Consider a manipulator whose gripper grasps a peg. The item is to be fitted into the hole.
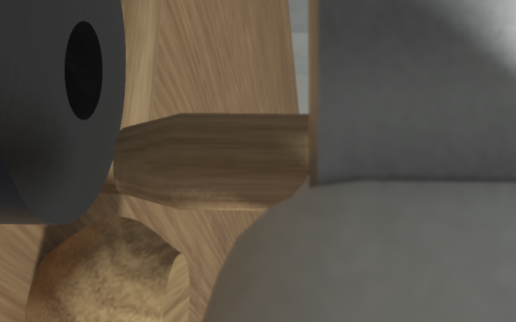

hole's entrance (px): (84, 70)
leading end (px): (124, 160)
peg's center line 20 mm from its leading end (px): (222, 161)
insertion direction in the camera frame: [-1.00, -0.01, 0.03]
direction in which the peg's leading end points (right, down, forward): [-1.00, -0.01, 0.03]
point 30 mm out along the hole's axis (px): (231, 71)
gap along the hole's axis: 8.2 mm
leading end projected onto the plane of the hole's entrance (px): (84, 159)
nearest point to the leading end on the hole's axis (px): (124, 70)
